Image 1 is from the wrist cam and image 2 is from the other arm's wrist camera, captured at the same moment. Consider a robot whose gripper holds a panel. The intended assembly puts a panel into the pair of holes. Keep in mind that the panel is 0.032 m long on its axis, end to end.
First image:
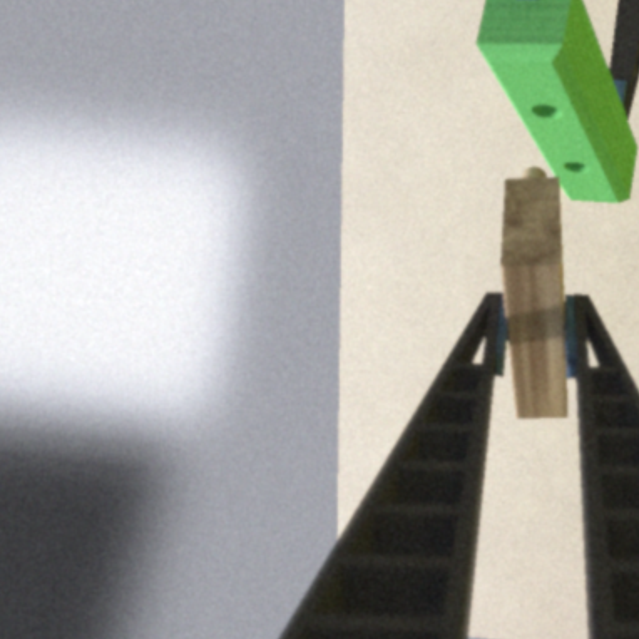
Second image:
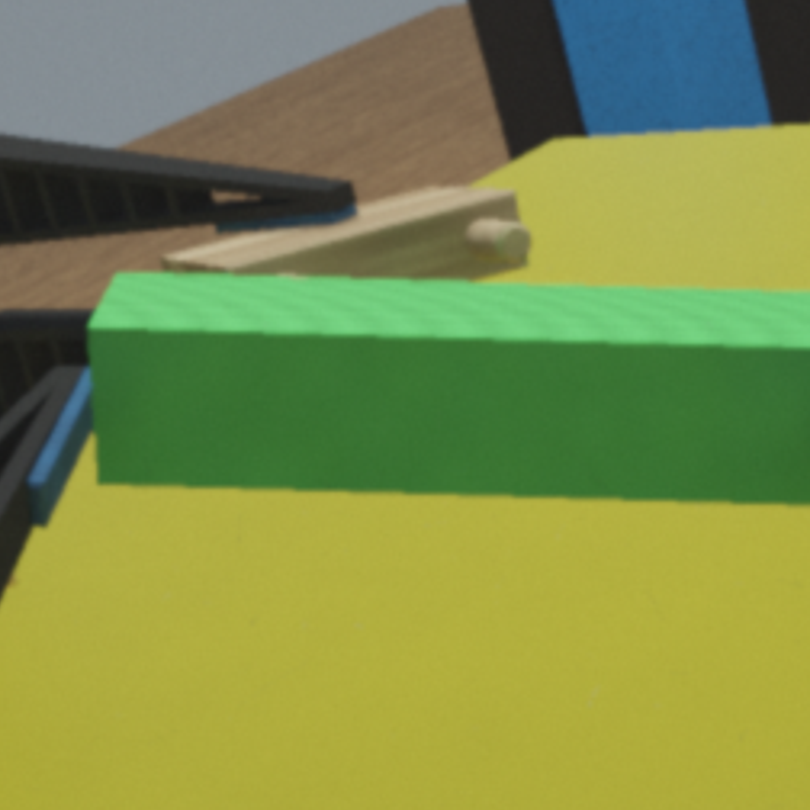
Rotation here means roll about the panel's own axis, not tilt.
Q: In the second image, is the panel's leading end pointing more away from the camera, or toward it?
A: Toward
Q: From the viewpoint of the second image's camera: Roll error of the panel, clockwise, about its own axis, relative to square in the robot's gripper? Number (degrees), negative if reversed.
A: 4.0
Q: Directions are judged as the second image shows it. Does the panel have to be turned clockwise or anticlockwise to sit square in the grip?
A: Anticlockwise
